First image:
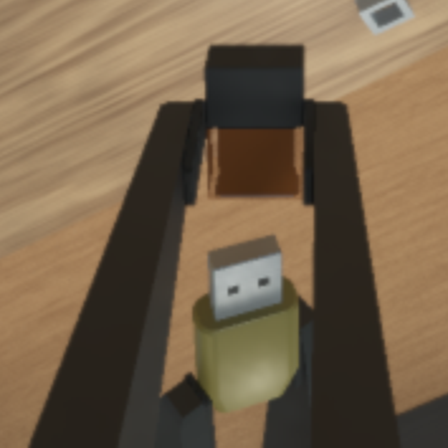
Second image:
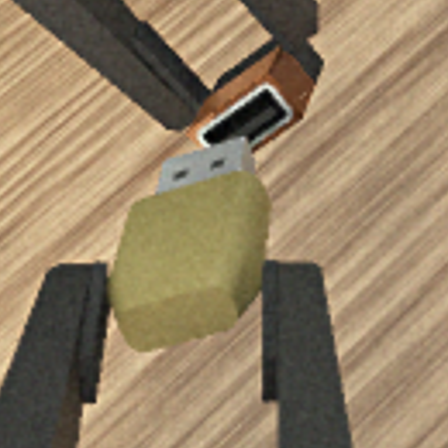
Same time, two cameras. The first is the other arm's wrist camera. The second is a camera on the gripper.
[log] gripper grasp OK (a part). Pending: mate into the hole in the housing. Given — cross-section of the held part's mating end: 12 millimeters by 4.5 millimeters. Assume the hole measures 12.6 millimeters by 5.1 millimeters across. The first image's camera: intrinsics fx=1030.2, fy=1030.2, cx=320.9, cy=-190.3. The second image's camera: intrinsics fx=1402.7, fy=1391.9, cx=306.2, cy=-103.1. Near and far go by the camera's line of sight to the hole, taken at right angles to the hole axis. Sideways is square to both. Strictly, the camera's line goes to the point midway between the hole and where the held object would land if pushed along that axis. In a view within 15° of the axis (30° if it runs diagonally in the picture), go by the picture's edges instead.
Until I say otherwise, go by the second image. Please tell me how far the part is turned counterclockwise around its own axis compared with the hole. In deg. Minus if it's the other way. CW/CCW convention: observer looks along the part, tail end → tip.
-19

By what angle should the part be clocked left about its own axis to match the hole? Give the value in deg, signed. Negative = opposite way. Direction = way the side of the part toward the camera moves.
+19
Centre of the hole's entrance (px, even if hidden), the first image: [257, 184]
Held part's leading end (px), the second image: [210, 160]
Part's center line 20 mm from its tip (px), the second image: [192, 245]
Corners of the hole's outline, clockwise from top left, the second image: [200, 135], [267, 87], [289, 114], [222, 161]

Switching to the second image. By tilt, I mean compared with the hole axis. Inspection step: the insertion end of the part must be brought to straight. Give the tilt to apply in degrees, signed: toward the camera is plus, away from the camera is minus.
-5°

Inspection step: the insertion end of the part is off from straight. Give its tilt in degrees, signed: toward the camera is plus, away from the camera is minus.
5°
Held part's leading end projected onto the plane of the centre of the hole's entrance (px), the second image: [227, 127]

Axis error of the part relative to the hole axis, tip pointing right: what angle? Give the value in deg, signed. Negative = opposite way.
-8
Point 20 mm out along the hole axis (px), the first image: [259, 285]
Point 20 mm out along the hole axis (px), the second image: [216, 181]

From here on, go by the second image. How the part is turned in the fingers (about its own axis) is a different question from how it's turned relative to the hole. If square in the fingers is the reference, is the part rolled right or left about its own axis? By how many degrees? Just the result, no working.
20° left
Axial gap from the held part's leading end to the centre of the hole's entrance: 12.2 mm
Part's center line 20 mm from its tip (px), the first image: [246, 334]
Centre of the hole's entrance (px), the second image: [244, 124]
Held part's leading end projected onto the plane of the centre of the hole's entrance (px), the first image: [243, 188]

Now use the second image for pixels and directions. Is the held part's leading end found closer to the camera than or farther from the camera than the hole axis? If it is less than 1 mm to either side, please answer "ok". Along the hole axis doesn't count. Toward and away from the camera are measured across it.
Farther

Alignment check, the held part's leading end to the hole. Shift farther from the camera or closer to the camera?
Closer
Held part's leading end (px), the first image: [244, 251]
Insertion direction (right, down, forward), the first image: [0.00, -0.97, -0.25]
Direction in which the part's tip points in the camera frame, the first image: [0.01, -0.91, -0.41]

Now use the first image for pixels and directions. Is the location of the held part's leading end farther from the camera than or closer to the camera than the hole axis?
Closer
